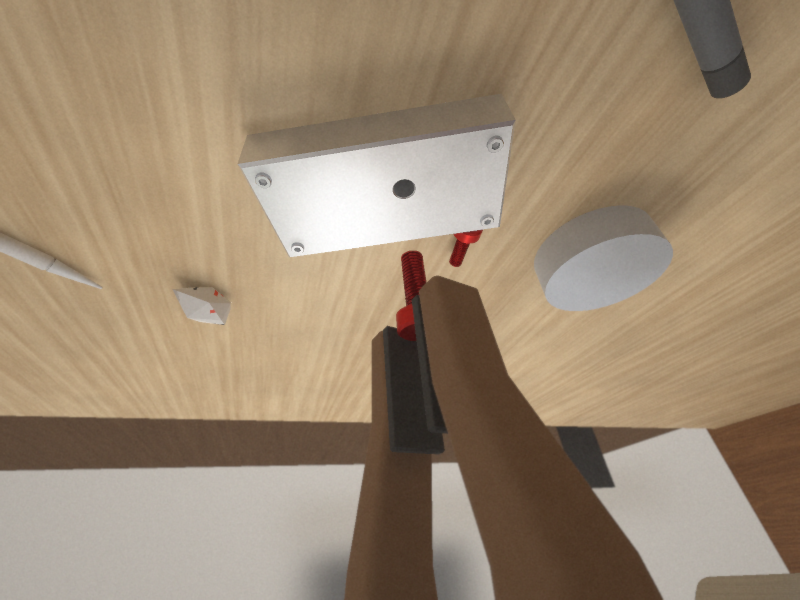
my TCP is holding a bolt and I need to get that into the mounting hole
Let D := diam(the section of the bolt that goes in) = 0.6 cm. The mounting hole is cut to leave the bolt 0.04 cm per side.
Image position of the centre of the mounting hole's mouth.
(404, 189)

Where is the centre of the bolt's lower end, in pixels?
(411, 256)

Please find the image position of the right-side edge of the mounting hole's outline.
(414, 187)

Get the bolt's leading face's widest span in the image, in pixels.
22 px

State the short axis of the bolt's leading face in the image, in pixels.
13 px

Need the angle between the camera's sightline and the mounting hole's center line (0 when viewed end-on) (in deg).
37°

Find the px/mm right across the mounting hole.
3.2

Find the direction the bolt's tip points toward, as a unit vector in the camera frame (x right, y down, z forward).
[-0.09, -0.86, 0.51]

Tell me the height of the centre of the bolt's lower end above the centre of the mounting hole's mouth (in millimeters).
29.6 mm

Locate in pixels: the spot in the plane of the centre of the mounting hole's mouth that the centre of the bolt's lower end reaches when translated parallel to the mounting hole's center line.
(402, 188)

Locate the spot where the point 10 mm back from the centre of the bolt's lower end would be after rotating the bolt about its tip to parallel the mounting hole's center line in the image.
(415, 285)

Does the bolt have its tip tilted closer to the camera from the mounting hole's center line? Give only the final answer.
Yes

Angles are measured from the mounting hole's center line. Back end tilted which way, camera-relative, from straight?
Away from the camera.

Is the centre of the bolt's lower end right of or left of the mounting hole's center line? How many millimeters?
Left, 0.5 mm

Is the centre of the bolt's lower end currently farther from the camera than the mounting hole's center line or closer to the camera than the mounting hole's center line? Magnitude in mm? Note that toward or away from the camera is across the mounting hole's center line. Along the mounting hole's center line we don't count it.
Closer, 0.6 mm
